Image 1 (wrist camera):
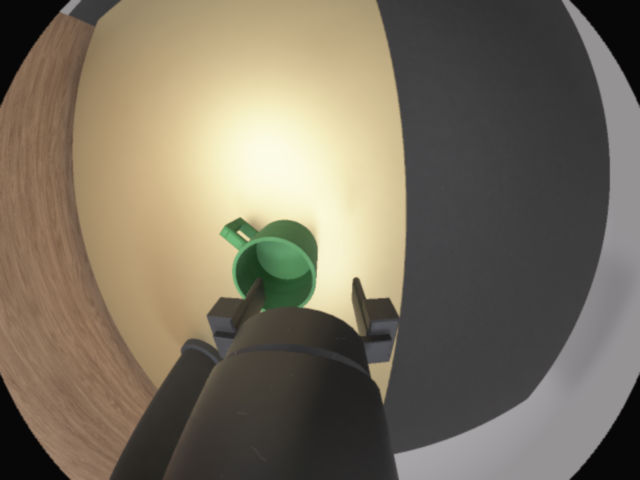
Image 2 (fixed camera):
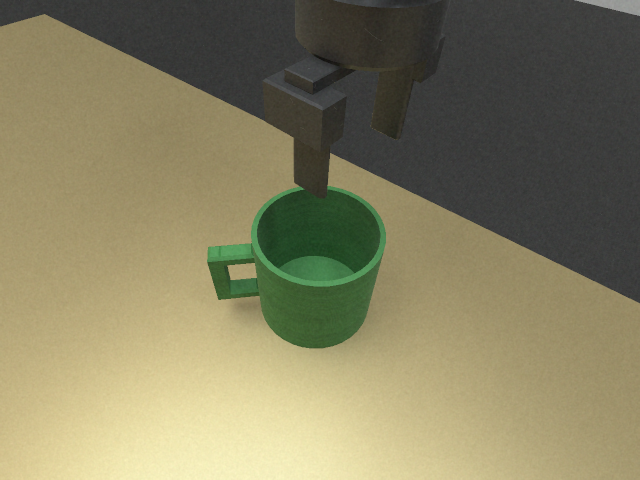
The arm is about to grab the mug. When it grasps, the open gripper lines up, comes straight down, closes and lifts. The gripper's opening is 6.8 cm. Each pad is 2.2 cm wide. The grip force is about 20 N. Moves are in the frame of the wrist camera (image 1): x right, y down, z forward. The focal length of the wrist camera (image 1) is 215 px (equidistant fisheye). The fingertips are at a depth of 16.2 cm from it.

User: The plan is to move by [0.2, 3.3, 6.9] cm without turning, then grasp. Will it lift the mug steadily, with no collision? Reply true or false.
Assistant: false

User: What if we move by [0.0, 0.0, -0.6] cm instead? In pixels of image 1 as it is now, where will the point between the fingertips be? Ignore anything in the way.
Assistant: [307, 291]

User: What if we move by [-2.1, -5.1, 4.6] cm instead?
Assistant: [288, 227]

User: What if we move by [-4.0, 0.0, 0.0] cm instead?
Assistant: [257, 288]

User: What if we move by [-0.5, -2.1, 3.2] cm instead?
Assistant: [304, 259]
